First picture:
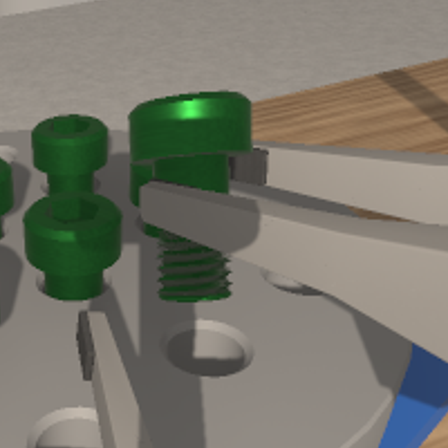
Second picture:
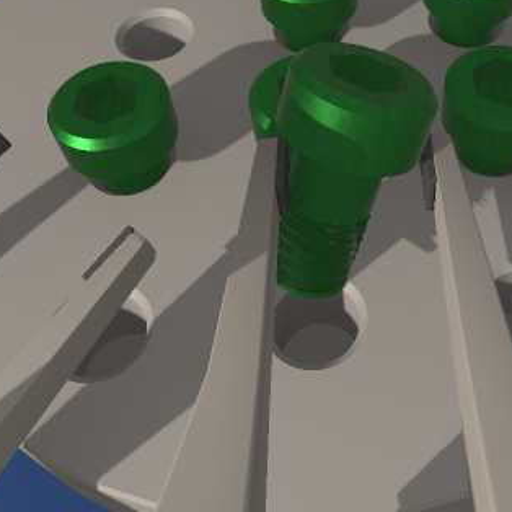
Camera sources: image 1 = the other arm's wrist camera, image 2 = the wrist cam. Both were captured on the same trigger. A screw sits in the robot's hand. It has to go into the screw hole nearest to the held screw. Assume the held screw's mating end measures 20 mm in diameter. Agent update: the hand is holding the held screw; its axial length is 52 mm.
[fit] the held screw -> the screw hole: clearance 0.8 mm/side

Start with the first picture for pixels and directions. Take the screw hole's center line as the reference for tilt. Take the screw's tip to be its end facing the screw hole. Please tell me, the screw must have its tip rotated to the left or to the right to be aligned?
To the left.
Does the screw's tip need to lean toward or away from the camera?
It needs to lean away from the camera.
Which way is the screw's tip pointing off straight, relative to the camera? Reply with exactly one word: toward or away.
toward
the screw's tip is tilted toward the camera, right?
yes
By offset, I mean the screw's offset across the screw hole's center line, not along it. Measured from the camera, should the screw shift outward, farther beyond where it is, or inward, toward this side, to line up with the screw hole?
Inward
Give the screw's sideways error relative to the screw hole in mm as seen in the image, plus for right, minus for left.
-5 mm
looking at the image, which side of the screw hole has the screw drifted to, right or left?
left
